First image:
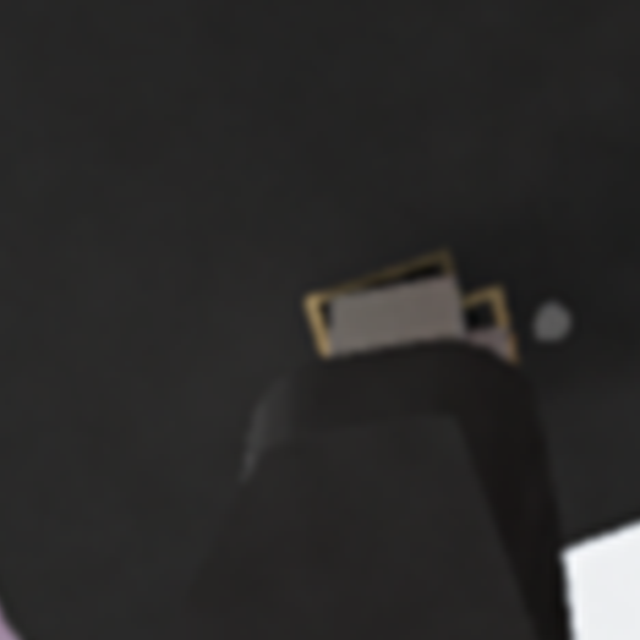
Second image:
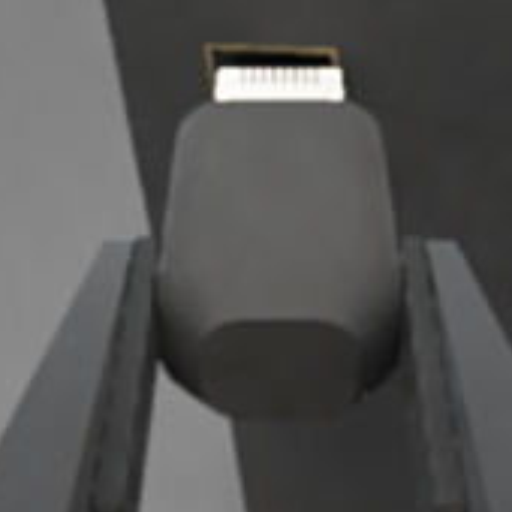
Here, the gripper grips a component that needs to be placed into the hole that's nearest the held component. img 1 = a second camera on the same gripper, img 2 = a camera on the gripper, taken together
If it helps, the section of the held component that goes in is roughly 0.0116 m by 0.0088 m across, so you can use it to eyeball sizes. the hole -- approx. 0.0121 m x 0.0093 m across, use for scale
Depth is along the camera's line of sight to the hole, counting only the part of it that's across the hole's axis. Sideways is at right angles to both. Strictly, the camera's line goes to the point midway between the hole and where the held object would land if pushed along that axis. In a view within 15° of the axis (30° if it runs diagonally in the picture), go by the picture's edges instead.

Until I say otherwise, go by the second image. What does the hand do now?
Swing the component's tail end 7° to the left and 16° away from the viewer, pivoting on its tip. Roll it 4° anticlockwise, as seen from its tail end. Shift the component 1.1 mm to the left. Then slide it straight in.
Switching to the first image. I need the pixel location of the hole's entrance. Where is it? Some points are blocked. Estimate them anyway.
[404, 372]
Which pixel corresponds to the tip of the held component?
[413, 384]
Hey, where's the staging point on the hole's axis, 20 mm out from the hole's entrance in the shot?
[507, 581]
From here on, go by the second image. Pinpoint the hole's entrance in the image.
[273, 80]
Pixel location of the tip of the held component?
[279, 99]
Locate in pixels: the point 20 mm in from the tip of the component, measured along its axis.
[279, 195]
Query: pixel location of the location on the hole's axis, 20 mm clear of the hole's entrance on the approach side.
[232, 213]
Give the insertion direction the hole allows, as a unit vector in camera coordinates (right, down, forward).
[0.18, -0.72, 0.67]
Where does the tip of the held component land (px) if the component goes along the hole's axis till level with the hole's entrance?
[285, 80]
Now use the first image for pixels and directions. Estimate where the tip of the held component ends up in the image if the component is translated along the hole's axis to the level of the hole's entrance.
[399, 355]
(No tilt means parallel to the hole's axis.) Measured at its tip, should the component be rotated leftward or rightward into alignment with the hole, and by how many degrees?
Leftward, 11°
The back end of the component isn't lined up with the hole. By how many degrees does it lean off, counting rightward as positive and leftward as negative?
-11°
